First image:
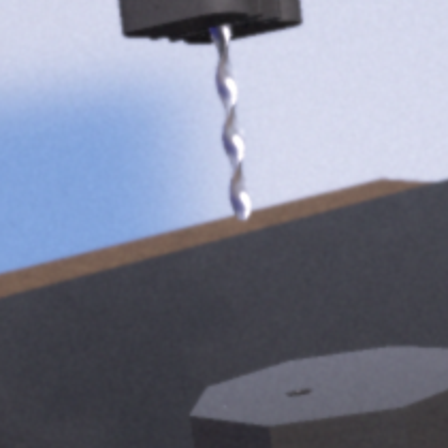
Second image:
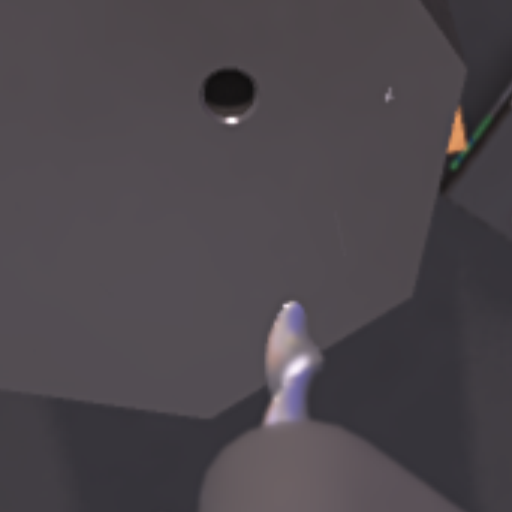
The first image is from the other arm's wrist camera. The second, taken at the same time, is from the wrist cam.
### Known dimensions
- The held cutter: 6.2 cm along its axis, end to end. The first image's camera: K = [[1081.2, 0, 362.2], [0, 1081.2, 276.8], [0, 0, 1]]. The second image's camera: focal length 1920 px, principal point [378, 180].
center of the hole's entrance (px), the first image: [298, 392]
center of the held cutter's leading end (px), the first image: [243, 219]
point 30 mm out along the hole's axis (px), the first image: [271, 218]
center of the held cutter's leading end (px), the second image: [295, 325]
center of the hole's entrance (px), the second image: [229, 95]
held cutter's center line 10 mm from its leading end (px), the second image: [293, 411]
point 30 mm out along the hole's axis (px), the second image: [226, 270]
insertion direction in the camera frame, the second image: [-0.06, -0.42, 0.91]
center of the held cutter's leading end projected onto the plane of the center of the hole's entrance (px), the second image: [286, 141]
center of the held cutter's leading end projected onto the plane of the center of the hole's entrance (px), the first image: [270, 392]
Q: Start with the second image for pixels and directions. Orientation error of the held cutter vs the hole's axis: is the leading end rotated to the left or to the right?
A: right
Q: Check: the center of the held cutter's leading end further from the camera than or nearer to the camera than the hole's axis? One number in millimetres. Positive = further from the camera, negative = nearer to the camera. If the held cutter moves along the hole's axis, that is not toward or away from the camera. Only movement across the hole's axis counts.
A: 4.0
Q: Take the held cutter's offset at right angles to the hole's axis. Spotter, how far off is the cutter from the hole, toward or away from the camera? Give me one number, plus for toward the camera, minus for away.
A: -4.0 mm
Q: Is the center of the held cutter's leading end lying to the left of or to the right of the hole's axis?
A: right
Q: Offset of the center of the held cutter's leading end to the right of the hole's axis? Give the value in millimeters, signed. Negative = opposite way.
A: 4.5
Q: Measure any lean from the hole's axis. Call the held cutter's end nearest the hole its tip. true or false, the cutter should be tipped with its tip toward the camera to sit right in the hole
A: false
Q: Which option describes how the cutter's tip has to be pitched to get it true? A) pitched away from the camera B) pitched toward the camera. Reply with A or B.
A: A
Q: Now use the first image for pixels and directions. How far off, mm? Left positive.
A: 4.8 mm
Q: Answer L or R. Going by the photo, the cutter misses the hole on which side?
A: L
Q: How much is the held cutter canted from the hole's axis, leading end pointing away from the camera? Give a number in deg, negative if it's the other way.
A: -3
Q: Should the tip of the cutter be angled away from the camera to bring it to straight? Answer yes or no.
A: yes
